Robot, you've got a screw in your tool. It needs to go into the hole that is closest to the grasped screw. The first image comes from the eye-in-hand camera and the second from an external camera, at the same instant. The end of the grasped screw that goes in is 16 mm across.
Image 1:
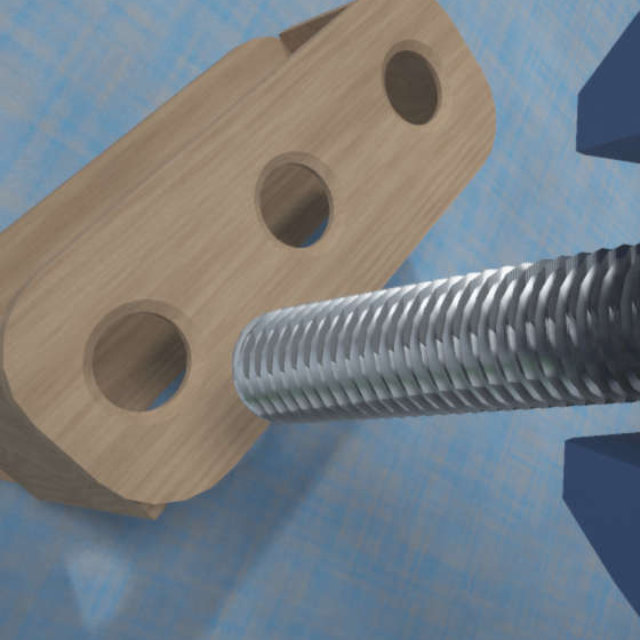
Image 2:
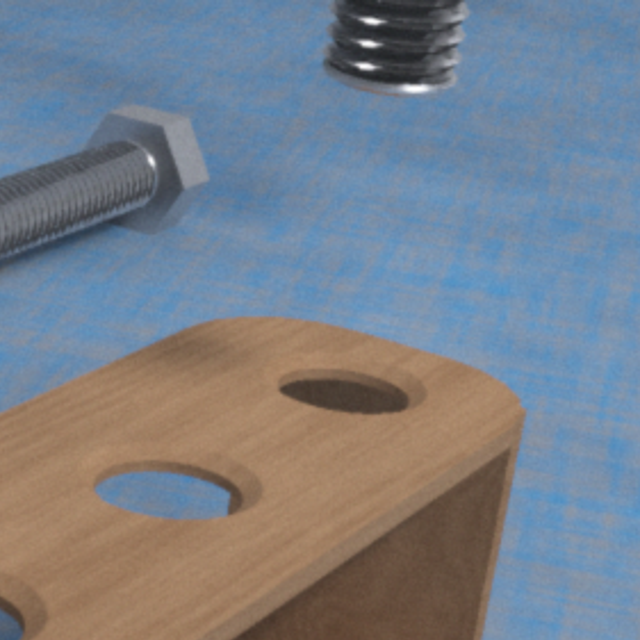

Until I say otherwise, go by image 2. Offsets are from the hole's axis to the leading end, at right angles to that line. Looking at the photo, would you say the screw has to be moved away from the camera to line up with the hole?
No
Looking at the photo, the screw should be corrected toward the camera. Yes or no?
Yes
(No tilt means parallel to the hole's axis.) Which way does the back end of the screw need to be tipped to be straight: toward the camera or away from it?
The back end needs to be tipped away from the camera.
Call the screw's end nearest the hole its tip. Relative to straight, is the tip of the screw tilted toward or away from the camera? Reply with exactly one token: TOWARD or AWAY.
AWAY
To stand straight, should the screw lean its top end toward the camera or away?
away
